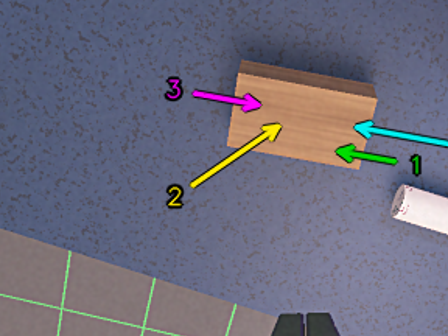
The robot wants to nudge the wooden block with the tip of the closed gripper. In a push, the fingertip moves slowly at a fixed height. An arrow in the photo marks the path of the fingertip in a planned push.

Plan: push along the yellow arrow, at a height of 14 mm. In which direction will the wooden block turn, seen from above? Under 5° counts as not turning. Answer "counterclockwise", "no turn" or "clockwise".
clockwise
